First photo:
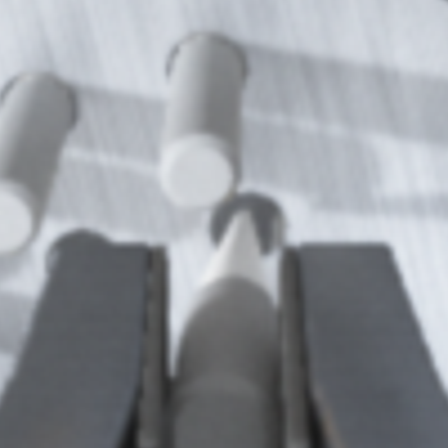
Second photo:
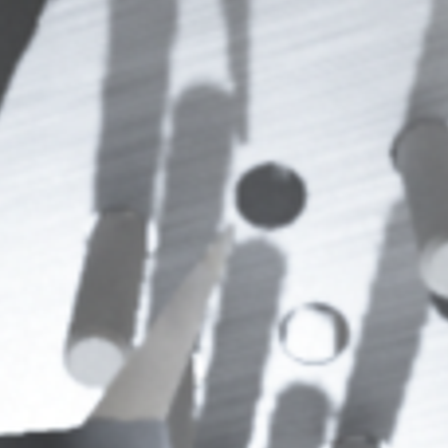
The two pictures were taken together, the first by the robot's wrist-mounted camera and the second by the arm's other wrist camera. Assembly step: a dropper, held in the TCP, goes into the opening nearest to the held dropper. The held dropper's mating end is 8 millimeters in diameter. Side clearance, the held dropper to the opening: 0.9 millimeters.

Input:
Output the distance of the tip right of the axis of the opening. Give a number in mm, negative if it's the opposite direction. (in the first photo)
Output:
-0.6
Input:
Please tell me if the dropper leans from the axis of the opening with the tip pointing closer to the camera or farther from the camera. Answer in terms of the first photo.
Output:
Farther
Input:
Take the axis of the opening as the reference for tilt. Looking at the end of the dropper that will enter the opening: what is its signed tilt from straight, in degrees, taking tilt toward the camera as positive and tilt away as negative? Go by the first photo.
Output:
-12°
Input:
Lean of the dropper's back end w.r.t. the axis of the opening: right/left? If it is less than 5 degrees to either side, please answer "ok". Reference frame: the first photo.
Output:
ok
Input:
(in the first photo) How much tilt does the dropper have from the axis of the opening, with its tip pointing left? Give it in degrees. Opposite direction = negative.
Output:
-1
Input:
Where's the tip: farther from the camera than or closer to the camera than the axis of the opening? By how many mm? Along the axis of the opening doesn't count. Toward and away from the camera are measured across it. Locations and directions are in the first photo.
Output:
Closer, 4.9 mm
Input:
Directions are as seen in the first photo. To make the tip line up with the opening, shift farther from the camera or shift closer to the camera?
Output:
Farther
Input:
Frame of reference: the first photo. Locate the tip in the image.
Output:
[243, 216]
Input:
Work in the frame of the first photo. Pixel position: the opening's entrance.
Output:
[248, 228]
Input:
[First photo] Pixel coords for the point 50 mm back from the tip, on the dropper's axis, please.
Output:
[233, 308]
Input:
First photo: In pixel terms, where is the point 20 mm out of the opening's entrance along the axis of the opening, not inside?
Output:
[248, 296]
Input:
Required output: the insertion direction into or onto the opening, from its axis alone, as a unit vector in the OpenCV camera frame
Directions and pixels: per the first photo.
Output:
[0.01, -0.29, 0.96]
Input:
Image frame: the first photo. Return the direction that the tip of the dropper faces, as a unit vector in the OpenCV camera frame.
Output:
[0.03, -0.08, 1.00]
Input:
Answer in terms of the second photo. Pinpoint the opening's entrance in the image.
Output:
[270, 196]
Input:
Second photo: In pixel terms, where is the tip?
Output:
[232, 227]
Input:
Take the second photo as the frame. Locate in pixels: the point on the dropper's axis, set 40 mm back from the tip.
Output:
[148, 379]
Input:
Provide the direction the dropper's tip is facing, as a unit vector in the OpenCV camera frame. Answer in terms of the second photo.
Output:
[0.32, -0.43, 0.84]
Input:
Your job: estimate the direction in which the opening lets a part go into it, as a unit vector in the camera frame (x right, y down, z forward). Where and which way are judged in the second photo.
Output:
[0.11, -0.41, 0.90]
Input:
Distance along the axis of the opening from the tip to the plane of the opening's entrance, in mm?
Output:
8.2 mm
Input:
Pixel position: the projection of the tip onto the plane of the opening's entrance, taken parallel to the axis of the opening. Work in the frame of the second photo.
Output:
[233, 203]
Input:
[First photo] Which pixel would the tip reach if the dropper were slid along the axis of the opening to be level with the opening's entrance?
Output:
[243, 191]
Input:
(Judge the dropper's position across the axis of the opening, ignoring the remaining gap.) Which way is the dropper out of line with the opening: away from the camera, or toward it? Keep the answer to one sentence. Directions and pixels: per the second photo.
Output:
It is out of line away from the camera.
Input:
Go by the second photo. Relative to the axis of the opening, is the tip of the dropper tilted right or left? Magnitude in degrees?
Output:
Right, 12 degrees
